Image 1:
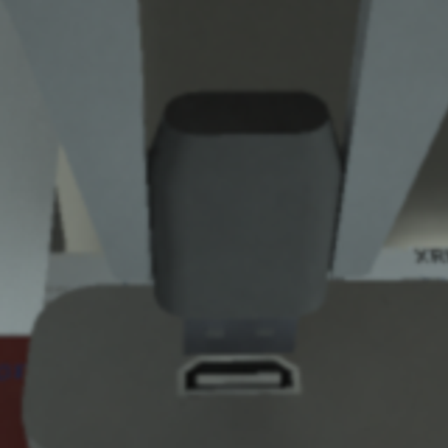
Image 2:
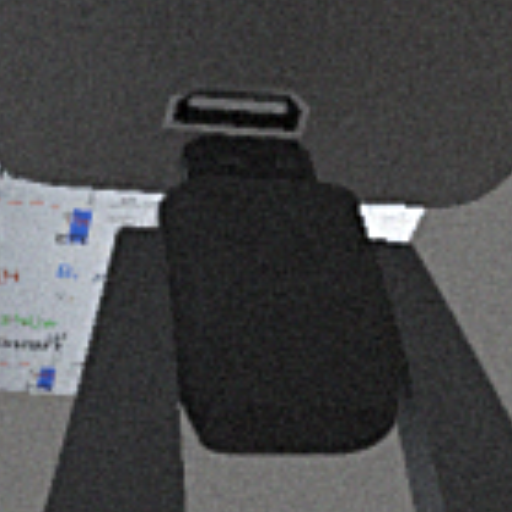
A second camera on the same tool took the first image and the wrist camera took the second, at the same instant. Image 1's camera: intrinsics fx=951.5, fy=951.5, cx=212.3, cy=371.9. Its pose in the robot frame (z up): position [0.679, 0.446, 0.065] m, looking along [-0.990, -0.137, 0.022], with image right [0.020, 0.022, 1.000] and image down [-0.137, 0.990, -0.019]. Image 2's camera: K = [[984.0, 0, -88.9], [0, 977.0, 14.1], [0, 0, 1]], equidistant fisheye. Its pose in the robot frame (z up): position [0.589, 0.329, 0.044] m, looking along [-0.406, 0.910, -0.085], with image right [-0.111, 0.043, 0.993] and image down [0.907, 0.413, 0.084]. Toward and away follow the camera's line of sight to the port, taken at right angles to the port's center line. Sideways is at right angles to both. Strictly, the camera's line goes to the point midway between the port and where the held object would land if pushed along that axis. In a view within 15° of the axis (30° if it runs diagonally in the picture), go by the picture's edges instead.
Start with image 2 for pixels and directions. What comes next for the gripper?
It's lined up and straight, so slide it straight in.
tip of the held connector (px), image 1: [238, 342]
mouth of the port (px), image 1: [238, 374]
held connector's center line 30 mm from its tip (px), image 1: [245, 151]
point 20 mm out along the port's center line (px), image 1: [242, 266]
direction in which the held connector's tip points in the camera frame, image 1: [0.00, 0.64, 0.77]
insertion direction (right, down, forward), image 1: [-0.01, 0.64, 0.77]
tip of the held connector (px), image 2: [246, 150]
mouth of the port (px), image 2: [239, 109]
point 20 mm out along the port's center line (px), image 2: [267, 241]
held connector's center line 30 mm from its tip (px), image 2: [291, 385]
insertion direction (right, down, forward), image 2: [0.12, -0.55, 0.83]
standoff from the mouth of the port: 7 mm
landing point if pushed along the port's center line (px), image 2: [237, 110]
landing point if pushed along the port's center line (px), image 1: [236, 375]
